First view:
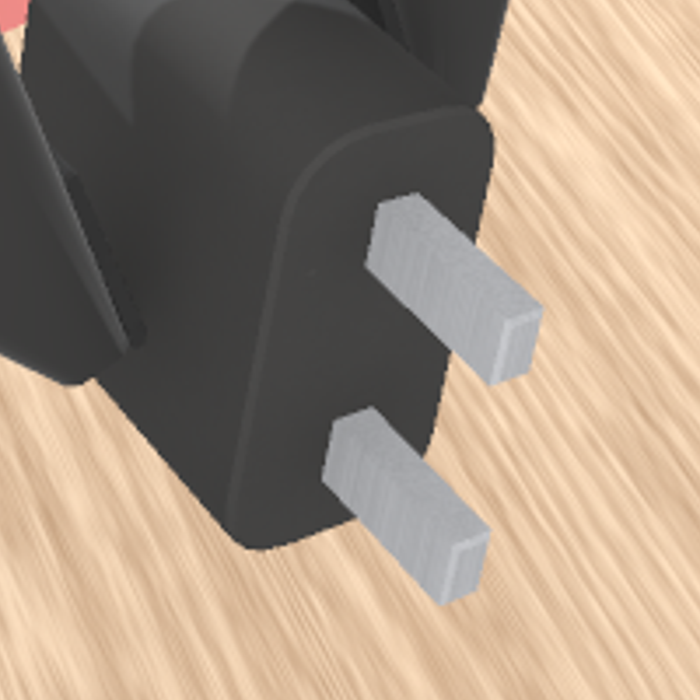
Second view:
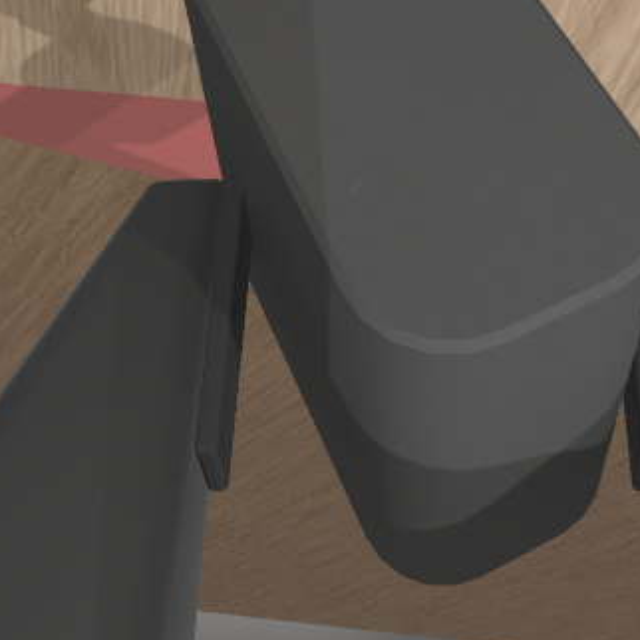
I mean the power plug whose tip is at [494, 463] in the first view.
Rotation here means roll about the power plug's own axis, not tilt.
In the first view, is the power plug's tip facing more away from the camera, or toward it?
toward
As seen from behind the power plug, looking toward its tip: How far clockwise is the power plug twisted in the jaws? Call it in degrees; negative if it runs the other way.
-27
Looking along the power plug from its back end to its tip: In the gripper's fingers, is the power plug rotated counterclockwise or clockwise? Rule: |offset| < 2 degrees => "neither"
counterclockwise
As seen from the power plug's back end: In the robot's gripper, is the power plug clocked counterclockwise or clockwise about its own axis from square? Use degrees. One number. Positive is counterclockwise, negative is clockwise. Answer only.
27
